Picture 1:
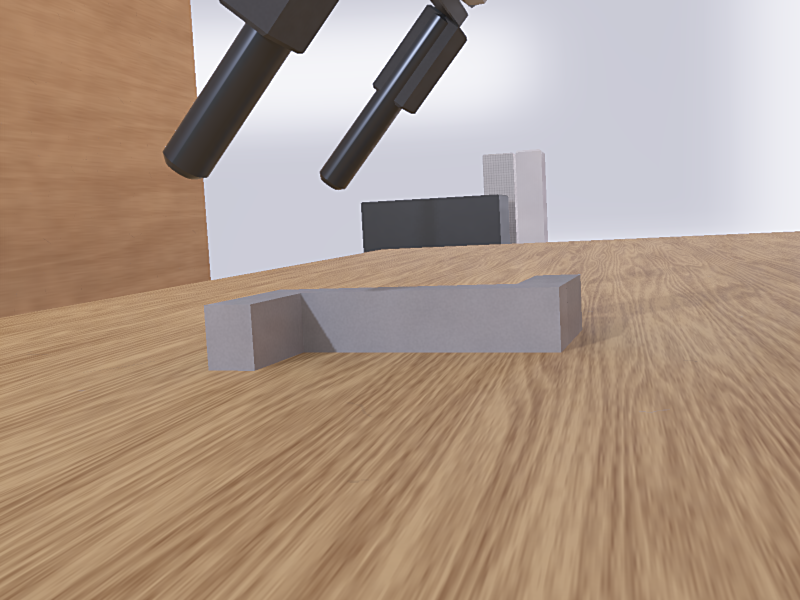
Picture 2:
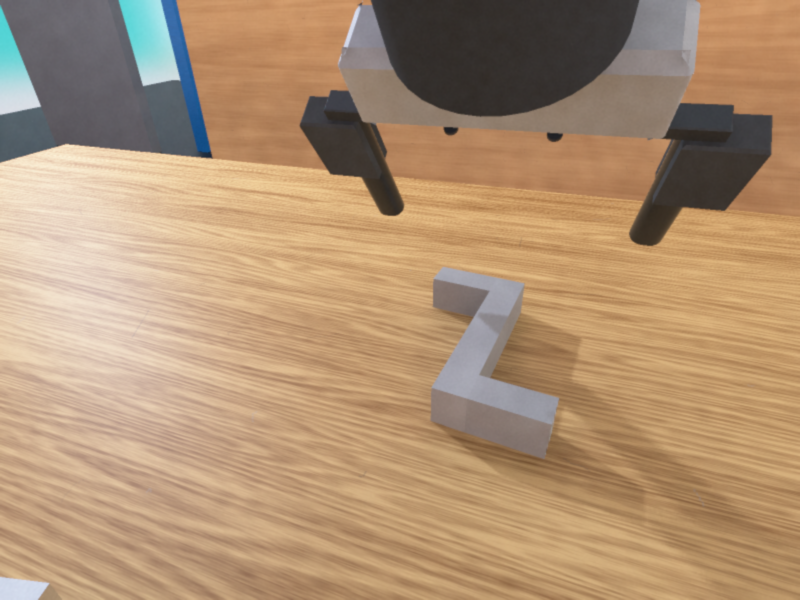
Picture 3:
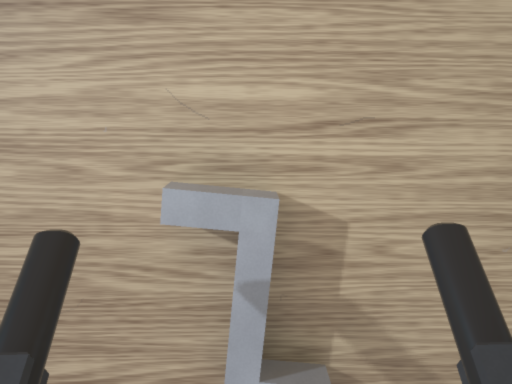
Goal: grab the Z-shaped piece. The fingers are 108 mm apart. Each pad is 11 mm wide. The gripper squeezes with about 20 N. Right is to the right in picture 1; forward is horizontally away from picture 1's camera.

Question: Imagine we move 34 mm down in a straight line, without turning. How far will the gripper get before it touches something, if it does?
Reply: All the way
